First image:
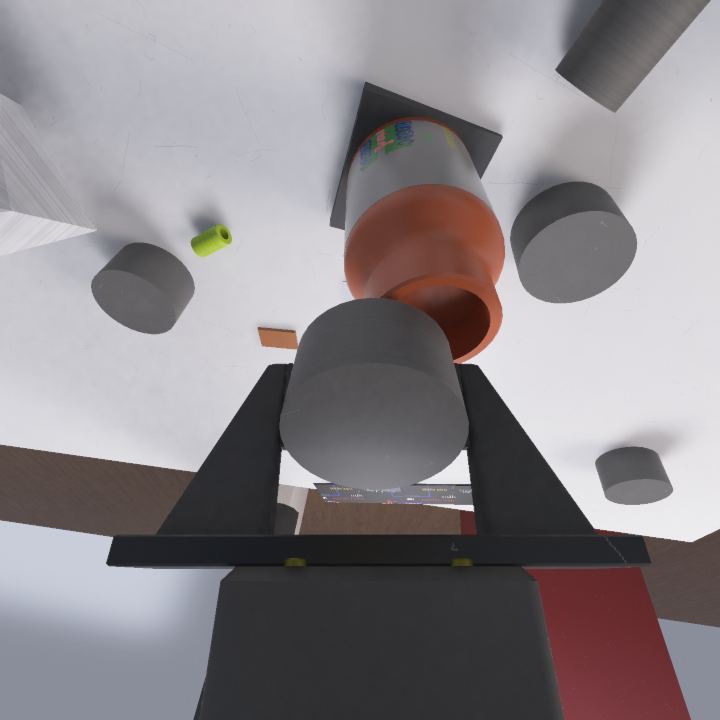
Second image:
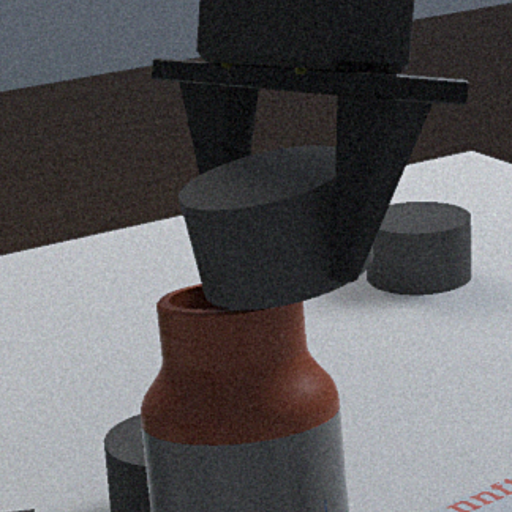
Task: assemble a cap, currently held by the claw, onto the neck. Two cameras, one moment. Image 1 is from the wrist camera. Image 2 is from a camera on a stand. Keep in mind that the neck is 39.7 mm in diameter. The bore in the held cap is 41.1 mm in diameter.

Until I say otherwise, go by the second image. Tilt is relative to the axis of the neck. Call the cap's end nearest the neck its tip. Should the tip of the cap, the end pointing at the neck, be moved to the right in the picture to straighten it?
No
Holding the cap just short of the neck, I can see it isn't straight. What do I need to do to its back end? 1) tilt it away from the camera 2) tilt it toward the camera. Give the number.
1
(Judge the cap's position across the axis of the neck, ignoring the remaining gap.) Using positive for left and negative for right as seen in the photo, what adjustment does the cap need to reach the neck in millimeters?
+16 mm
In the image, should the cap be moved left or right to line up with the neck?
Left
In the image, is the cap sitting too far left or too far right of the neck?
Right
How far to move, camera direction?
10 mm away from the camera.
